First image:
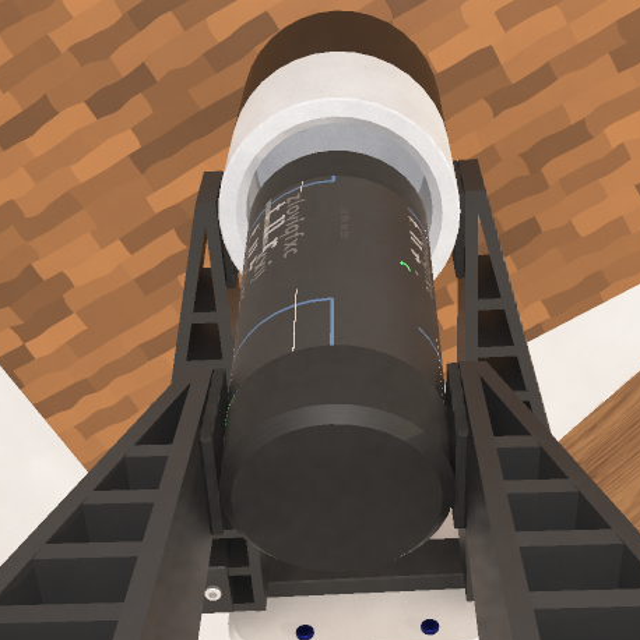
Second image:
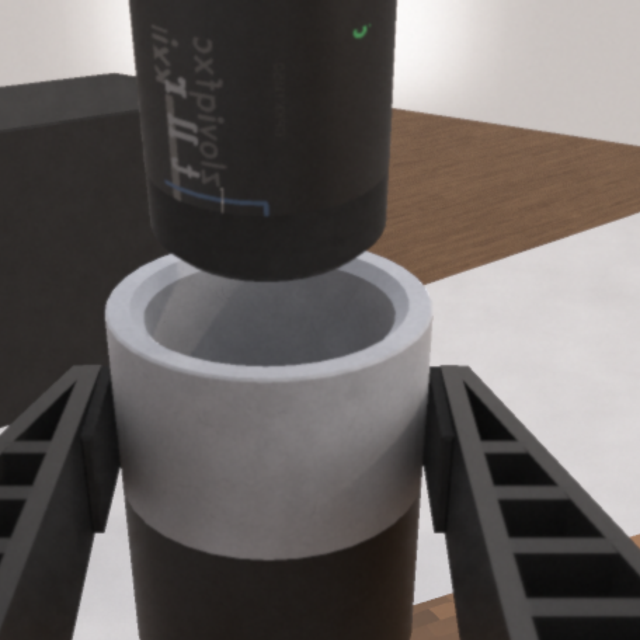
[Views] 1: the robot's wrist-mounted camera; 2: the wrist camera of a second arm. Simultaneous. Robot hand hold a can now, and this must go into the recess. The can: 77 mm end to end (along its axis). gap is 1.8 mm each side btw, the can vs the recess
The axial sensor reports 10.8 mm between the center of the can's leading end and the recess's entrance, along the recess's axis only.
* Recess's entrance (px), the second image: (269, 299)
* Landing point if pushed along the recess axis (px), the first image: (338, 204)
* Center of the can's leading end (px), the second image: (269, 227)
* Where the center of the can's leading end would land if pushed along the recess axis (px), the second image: (270, 291)
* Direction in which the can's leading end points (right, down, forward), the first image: [-0.03, -0.68, 0.74]
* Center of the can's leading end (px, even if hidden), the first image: (338, 226)
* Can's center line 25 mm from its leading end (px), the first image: (338, 298)
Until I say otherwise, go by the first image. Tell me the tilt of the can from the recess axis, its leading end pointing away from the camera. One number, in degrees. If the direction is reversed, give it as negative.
-7.3
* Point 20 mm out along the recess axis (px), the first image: (338, 259)
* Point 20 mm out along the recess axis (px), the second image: (267, 175)
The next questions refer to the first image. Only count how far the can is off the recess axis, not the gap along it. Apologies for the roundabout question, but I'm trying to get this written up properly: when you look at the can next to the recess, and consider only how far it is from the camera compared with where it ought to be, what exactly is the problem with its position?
It's too close to the camera
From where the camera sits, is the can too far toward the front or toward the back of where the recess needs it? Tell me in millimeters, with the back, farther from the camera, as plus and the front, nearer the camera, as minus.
-3 mm
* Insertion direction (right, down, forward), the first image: [-0.03, -0.58, 0.82]
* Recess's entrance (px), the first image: (339, 217)
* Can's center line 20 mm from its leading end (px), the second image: (266, 101)
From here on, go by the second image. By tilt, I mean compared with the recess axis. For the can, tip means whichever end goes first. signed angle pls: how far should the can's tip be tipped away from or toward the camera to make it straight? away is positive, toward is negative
-7.3°
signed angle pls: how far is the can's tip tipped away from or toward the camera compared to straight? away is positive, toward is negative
+7.3°
